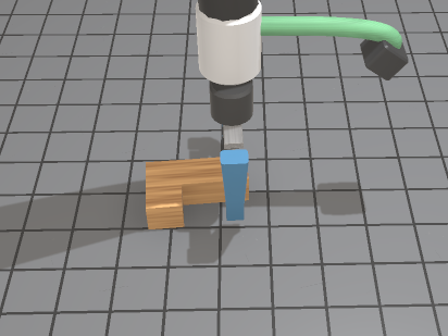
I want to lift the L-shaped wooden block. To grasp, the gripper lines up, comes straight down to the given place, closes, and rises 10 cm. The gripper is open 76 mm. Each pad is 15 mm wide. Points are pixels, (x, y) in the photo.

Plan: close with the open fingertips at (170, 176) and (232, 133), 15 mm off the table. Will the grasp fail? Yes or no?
Yes
